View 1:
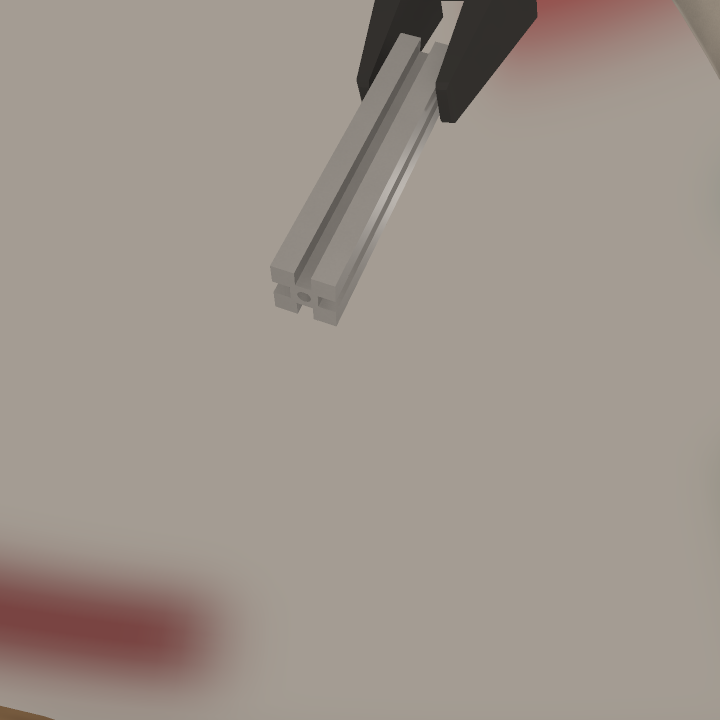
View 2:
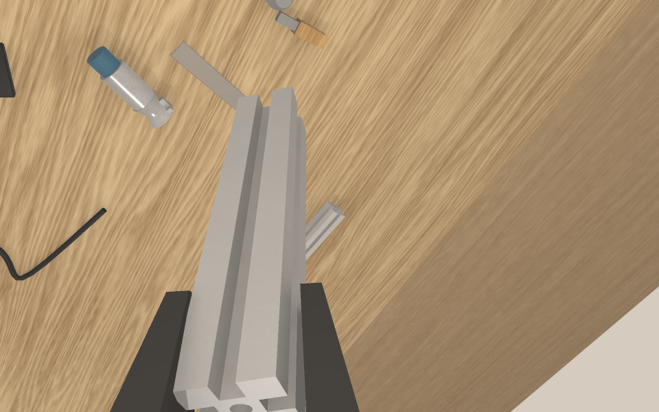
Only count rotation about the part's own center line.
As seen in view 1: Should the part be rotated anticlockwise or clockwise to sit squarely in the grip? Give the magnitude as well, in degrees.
13° anticlockwise

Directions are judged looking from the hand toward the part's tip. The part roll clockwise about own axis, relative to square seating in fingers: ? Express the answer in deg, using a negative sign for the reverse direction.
-13

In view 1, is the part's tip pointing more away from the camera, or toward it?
Toward
